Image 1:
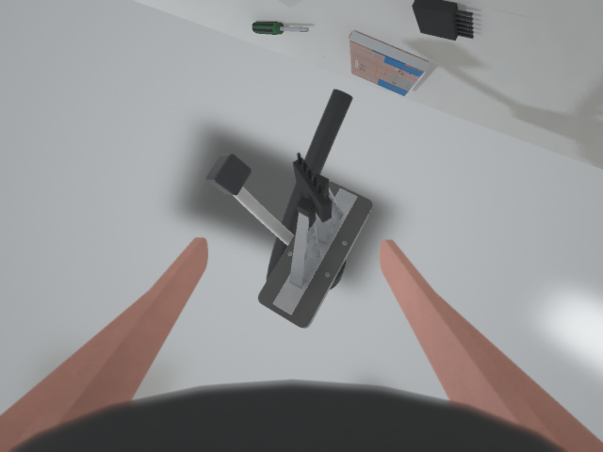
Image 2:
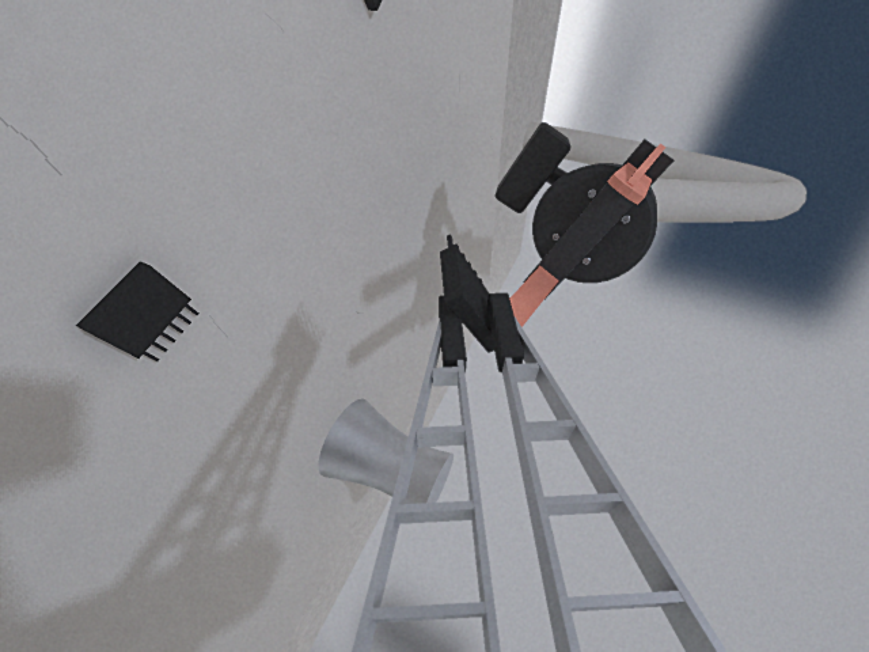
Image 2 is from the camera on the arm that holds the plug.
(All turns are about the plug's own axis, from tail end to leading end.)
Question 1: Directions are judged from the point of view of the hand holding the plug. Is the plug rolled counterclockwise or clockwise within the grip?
Counterclockwise
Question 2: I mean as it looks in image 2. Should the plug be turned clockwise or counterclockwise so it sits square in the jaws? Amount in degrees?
Clockwise, 30.2 degrees
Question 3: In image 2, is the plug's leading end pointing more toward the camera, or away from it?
Away
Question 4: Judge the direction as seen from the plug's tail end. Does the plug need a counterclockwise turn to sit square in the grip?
No
